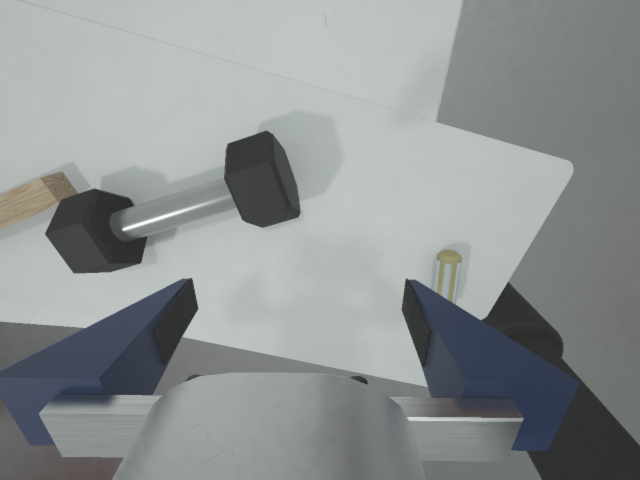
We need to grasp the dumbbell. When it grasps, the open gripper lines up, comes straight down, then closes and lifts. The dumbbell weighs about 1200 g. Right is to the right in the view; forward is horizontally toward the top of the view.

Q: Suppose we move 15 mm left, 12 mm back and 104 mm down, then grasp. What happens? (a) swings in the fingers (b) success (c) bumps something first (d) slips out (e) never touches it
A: d

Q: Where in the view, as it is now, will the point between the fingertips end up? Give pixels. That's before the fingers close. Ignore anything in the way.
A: (289, 224)

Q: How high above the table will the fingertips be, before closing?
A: 40 mm

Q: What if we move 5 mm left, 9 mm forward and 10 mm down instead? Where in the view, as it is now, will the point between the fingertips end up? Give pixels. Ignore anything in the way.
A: (288, 263)

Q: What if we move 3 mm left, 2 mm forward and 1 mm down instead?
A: (292, 288)

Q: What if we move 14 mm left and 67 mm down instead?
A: (283, 229)

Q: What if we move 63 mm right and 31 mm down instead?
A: (432, 258)

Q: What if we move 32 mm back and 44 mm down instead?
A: (306, 295)

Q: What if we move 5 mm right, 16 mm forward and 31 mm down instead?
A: (314, 227)

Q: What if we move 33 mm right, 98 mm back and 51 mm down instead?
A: (357, 371)
